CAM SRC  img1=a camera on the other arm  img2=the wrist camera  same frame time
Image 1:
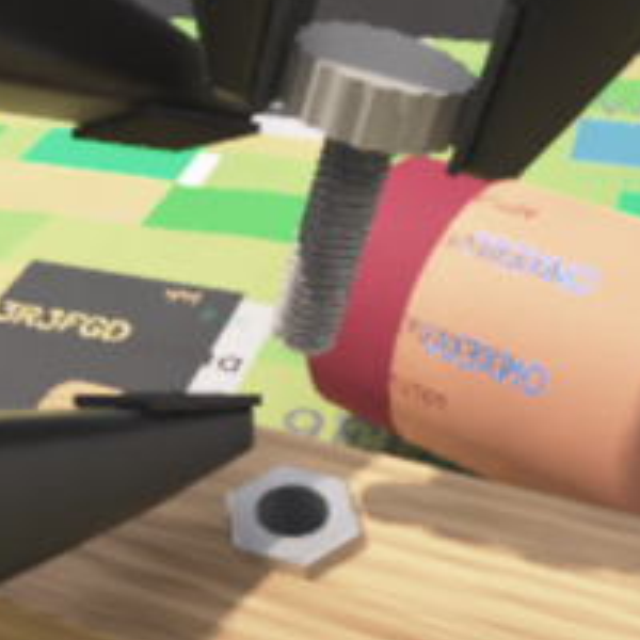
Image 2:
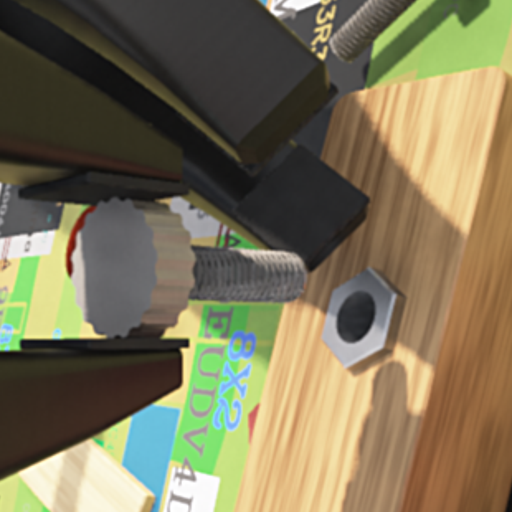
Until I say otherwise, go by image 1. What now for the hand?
Tilt the grasped screw's back end 15° left and 4° toward the camera, pivoting on its leading end. Shift the grasped screw 1.3 mm left and 7.2 mm toward the camera. Then push it straight in.
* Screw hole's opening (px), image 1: x=292, y=510
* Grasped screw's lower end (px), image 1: x=300, y=337
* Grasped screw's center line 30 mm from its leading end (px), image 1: x=373, y=99
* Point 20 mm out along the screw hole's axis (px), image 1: x=290, y=385
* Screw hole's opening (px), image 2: x=355, y=317
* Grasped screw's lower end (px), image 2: x=288, y=277
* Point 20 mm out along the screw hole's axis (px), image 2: x=266, y=287
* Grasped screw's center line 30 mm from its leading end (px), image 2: x=138, y=269
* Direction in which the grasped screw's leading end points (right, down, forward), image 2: [0.79, -0.02, 0.62]
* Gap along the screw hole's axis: 21.5 mm
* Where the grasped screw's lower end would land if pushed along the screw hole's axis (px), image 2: x=387, y=311
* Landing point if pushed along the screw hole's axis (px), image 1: x=301, y=471
